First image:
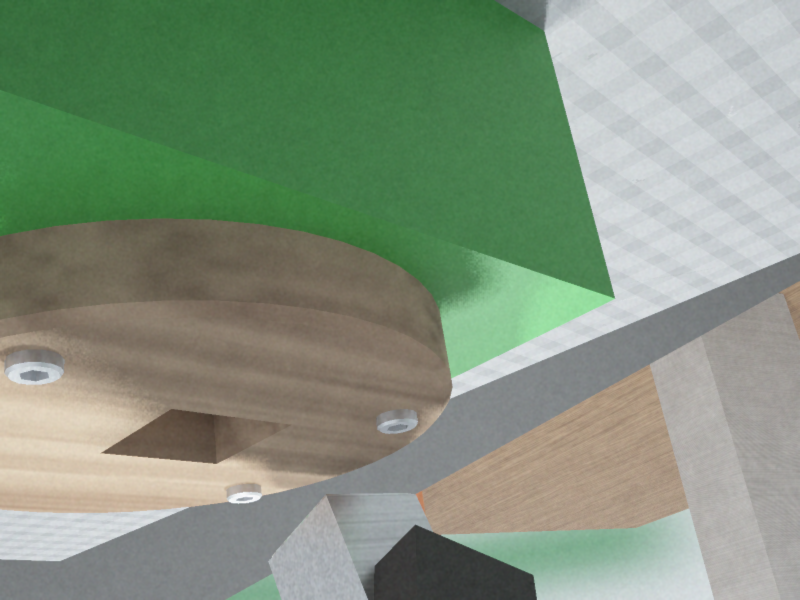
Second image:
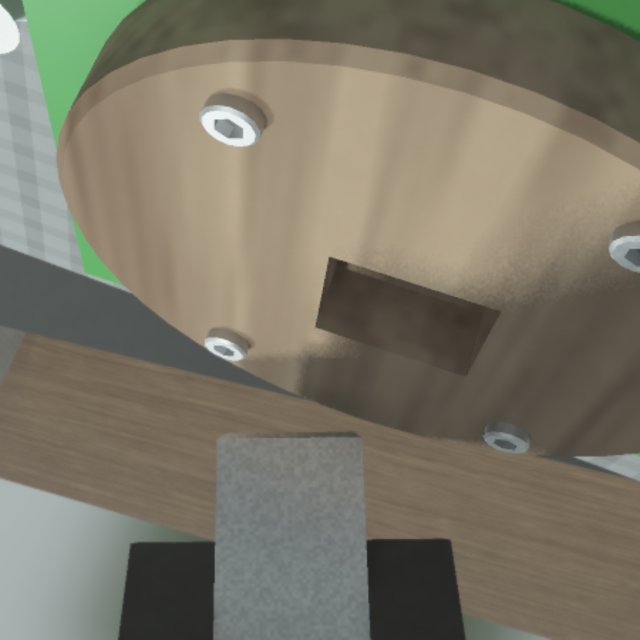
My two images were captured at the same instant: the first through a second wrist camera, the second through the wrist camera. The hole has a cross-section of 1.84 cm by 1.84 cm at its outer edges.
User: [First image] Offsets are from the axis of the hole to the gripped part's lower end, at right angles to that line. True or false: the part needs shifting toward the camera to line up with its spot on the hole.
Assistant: True

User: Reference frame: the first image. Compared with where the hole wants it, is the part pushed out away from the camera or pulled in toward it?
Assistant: Pushed out

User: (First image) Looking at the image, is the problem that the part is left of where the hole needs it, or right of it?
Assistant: It's right of it.

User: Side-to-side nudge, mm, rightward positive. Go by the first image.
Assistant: -19.7 mm

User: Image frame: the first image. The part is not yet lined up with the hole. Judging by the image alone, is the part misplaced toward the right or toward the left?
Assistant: Toward the right

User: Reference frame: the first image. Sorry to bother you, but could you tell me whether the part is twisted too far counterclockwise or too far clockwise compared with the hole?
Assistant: Counterclockwise

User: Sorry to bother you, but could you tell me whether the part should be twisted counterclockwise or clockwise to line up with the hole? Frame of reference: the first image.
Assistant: Clockwise

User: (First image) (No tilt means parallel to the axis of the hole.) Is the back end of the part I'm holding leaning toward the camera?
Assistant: Yes.

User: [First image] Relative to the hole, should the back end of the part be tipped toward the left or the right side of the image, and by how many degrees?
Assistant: Toward the left side, 13.3 degrees

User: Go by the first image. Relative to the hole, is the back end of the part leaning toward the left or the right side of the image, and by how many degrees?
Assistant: Toward the right side, 13.3 degrees

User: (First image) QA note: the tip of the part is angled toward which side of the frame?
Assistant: Left
